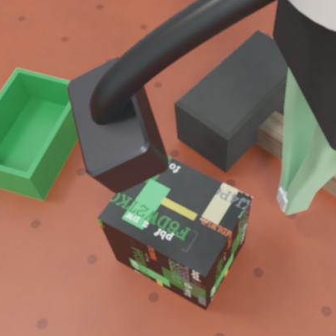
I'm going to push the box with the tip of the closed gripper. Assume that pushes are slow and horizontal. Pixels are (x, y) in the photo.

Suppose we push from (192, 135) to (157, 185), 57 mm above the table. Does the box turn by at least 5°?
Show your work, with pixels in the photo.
In the photo, it goes mostly down.
The center of mass is at (179, 231). Projected to the push's height, it's at (177, 216).
The push's line passes left of the center of mass.
Pushing down, left of the center of mass, turns it counterclockwise.
Answer: Yes
